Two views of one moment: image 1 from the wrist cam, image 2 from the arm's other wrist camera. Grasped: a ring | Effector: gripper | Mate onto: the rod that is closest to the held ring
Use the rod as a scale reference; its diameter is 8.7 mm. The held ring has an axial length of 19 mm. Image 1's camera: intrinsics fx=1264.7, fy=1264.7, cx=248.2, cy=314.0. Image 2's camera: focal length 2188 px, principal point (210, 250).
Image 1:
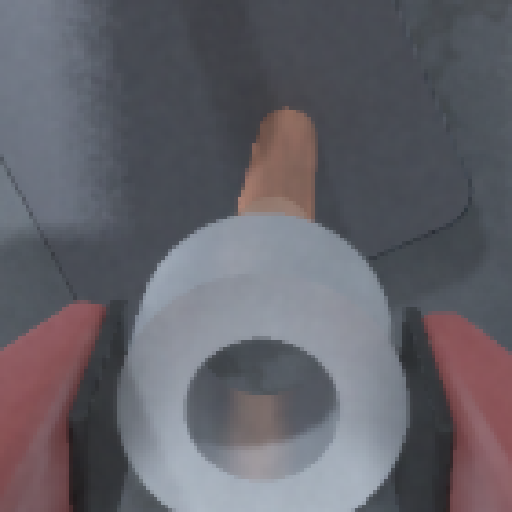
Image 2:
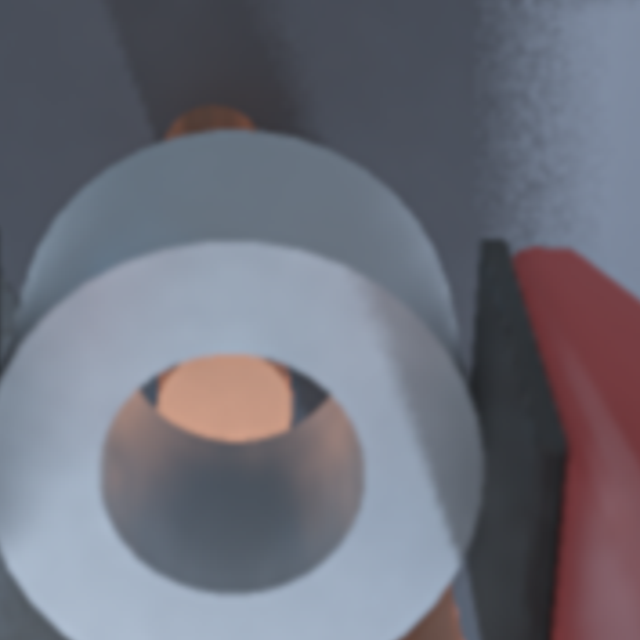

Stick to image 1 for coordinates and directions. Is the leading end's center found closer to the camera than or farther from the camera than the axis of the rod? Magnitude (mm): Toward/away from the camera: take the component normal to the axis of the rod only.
farther, 8.4 mm
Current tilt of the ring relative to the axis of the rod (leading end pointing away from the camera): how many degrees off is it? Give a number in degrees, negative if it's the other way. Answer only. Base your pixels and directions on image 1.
-1
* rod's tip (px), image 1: (272, 236)
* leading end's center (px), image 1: (264, 333)
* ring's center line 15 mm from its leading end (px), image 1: (262, 392)
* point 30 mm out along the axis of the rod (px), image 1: (258, 333)
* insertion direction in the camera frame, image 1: [0.06, -0.33, 0.94]
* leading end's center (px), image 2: (236, 335)
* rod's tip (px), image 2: (224, 410)
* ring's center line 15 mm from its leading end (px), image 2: (233, 441)
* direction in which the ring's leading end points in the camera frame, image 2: [0.02, -0.34, 0.94]
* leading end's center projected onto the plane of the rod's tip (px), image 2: (233, 290)
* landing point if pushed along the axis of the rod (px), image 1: (267, 310)
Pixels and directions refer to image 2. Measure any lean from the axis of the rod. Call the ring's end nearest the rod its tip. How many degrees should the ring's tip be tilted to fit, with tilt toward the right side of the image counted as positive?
-2°
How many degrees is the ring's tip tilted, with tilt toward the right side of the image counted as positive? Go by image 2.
2°
